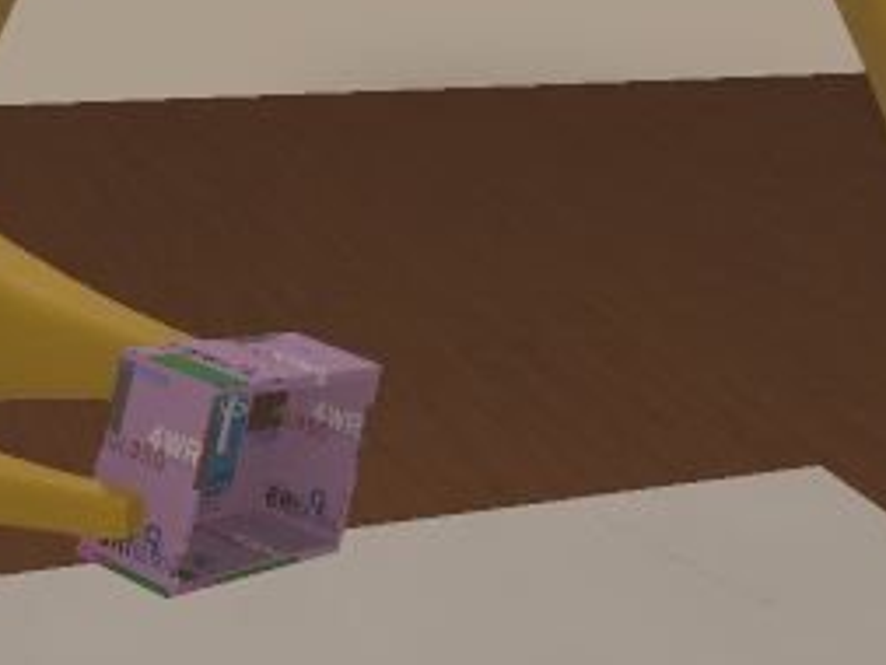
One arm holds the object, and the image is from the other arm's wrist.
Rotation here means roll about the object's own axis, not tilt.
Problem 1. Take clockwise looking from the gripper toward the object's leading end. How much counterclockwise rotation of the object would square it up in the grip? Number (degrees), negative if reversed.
-12

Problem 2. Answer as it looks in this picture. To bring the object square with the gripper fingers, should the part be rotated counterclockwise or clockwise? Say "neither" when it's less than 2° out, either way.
Counterclockwise

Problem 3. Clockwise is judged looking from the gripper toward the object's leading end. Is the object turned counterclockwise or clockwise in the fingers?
Counterclockwise

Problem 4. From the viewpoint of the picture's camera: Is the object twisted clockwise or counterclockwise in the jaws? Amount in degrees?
Clockwise, 12°

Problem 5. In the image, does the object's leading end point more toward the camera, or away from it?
Toward
